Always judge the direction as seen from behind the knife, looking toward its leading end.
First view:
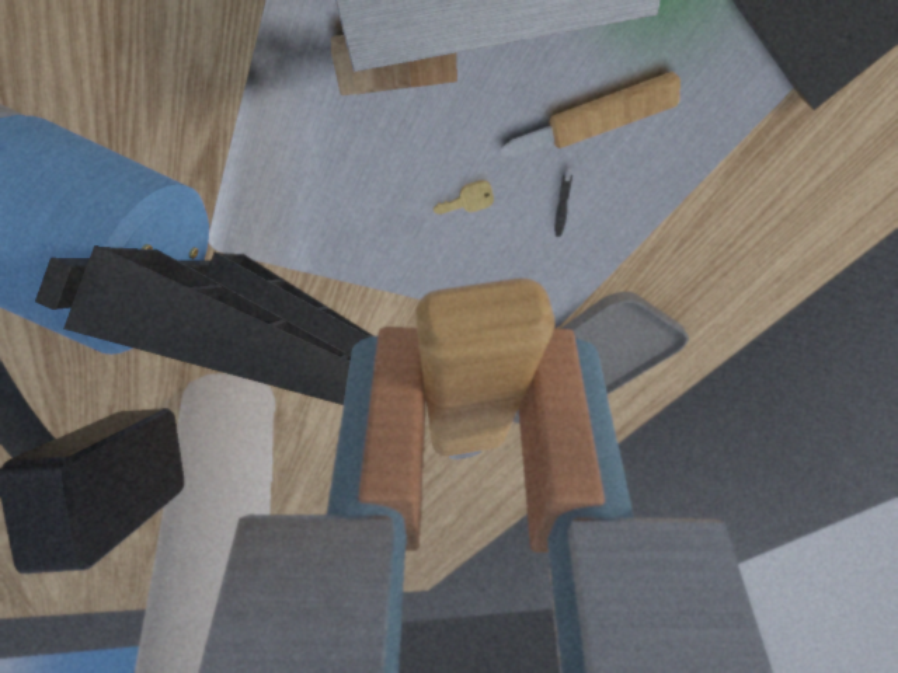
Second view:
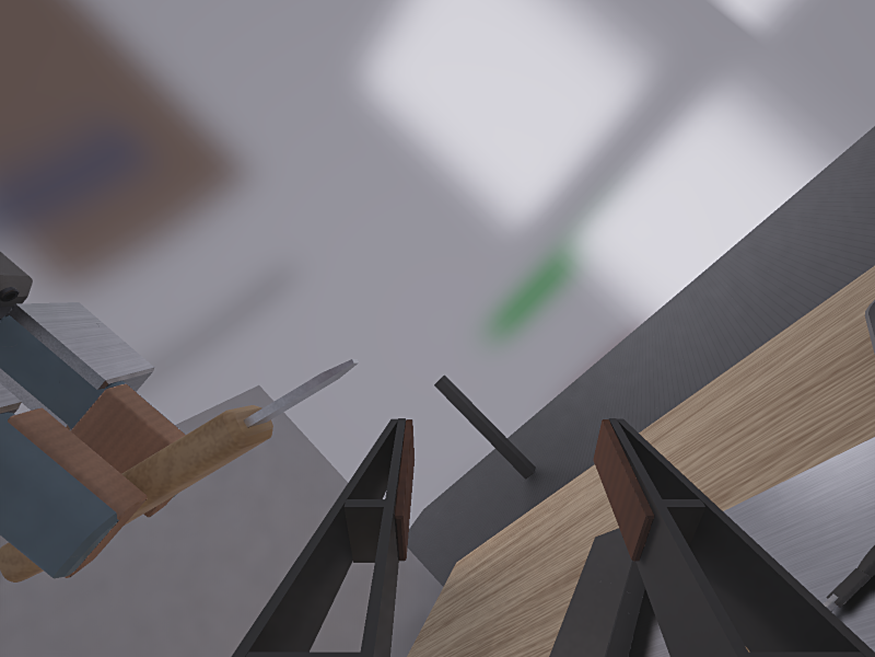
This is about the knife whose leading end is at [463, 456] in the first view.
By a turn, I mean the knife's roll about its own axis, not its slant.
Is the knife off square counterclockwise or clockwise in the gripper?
counterclockwise
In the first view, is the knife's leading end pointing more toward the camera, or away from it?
away
